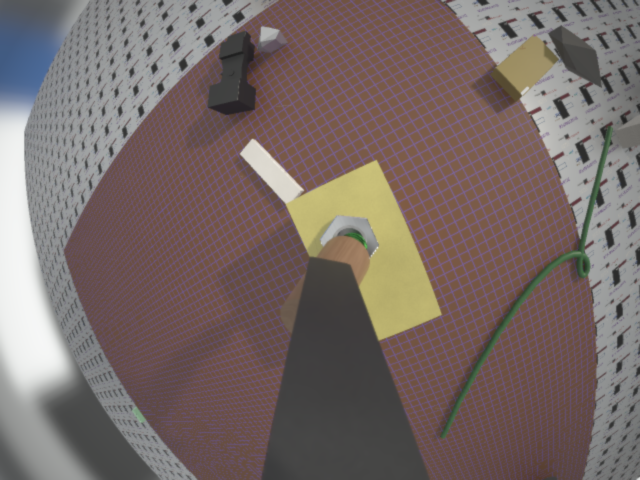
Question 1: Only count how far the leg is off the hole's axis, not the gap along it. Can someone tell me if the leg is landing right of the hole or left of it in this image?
It's landing right of it.

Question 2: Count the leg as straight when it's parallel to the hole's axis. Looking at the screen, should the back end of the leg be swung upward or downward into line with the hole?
upward

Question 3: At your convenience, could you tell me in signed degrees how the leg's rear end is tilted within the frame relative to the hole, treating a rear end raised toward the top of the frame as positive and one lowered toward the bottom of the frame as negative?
-19°

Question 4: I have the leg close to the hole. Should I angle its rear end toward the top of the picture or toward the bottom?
Top

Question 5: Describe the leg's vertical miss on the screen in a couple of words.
Too far down

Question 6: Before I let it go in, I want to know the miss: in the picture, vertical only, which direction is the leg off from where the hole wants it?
Down

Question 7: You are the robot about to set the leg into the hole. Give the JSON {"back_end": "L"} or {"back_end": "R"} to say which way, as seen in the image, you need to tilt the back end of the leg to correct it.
{"back_end": "R"}

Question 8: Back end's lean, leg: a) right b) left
b

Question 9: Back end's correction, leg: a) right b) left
a
